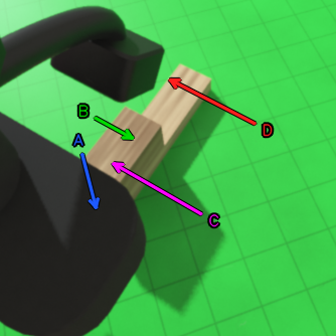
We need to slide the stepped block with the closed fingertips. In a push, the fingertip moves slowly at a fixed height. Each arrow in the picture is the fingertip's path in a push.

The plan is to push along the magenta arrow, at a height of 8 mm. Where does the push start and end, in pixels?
From [201, 213] to [113, 163]

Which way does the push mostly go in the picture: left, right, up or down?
left

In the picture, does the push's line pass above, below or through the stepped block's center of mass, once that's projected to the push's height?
Below it

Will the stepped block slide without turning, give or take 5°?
No.
